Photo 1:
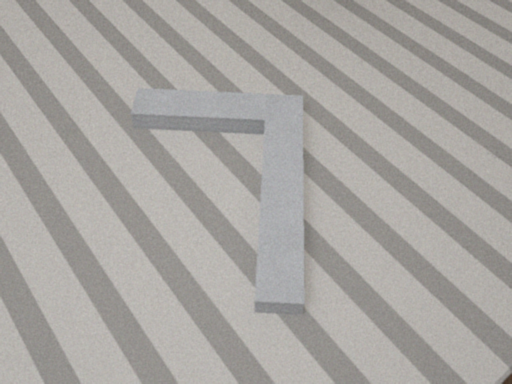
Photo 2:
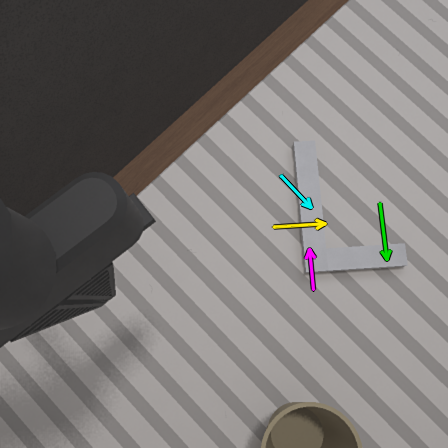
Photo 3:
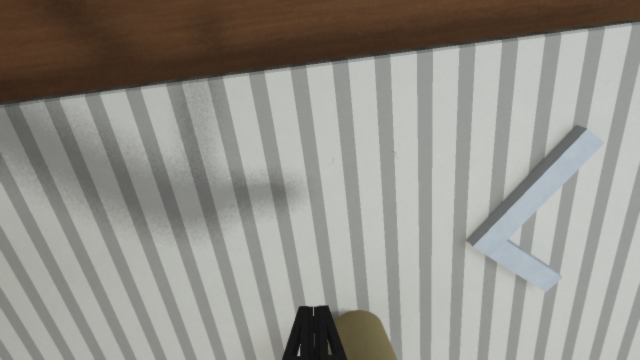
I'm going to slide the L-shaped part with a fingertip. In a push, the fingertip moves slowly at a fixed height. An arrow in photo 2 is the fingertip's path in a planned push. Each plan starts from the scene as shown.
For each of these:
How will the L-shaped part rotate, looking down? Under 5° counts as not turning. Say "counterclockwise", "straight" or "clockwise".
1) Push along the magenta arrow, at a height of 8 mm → clockwise
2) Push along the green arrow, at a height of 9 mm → clockwise
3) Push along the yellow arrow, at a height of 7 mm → straight
